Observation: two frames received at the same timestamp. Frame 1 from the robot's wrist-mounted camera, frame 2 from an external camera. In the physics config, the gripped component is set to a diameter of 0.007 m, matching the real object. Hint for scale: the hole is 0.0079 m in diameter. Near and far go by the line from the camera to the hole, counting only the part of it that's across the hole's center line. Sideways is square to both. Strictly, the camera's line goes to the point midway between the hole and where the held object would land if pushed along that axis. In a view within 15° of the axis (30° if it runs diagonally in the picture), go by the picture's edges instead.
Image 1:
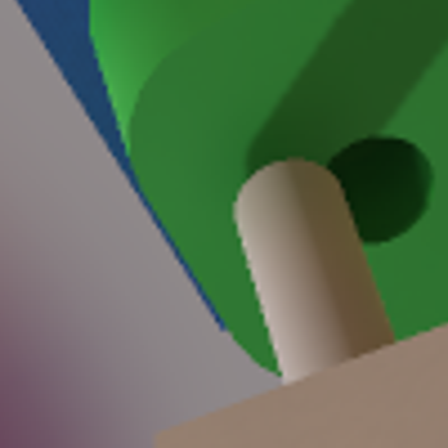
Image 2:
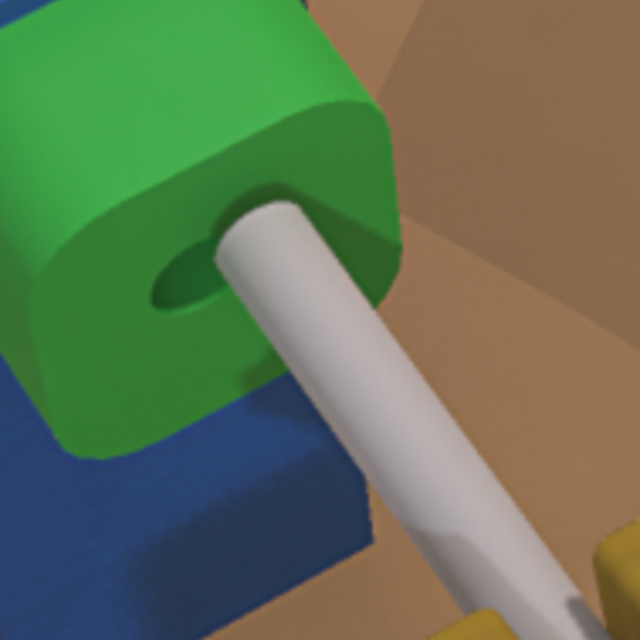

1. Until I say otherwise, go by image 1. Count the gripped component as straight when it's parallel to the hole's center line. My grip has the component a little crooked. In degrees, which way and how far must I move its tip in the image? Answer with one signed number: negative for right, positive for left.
2°

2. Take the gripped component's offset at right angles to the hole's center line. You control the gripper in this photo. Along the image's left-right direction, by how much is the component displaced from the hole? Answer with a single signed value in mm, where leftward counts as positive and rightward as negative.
+5 mm

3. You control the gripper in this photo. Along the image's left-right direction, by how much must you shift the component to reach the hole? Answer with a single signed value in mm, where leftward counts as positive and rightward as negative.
-5 mm

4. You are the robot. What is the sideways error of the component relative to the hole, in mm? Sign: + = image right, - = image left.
-5 mm

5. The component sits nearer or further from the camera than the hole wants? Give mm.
Nearer, 3 mm.
